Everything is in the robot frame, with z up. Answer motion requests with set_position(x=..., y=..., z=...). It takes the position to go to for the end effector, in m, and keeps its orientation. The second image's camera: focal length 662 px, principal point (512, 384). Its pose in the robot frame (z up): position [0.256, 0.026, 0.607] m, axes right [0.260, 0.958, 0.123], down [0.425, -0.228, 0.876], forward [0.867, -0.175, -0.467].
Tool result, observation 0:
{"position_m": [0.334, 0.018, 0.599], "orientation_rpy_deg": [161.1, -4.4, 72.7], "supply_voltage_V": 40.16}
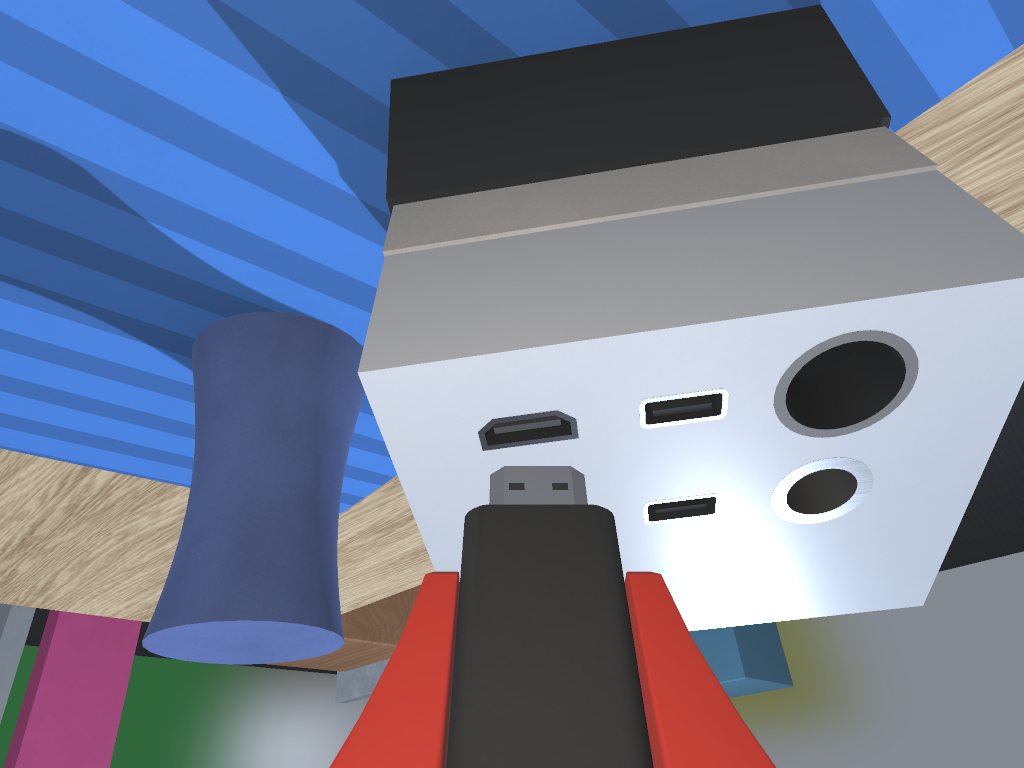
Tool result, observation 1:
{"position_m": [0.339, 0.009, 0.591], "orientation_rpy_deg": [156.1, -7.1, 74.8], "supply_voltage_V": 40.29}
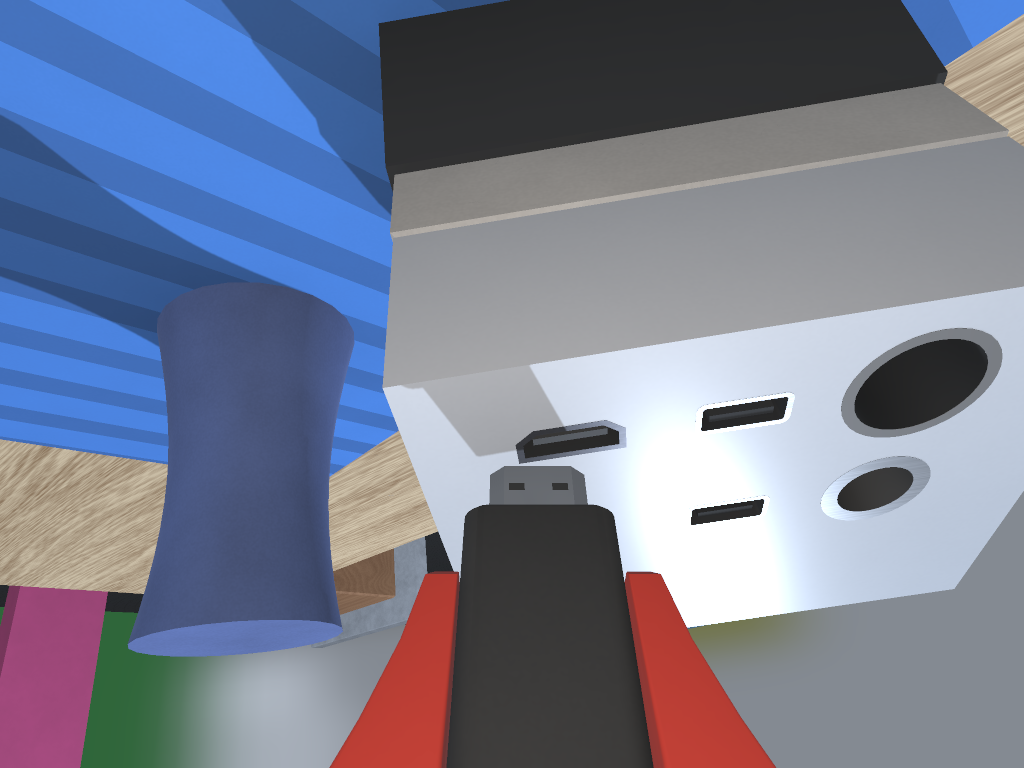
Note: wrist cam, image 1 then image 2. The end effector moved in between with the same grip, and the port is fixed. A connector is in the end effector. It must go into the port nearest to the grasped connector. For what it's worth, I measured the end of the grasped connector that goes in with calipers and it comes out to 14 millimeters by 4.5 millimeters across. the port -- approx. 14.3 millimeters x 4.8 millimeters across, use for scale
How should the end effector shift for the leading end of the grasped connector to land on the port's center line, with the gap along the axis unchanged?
set_position(x=0.337, y=0.015, z=0.590)
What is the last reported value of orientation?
[156.1, -7.1, 74.8]
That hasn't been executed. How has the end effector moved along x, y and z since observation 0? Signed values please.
[0.005, -0.009, -0.008]
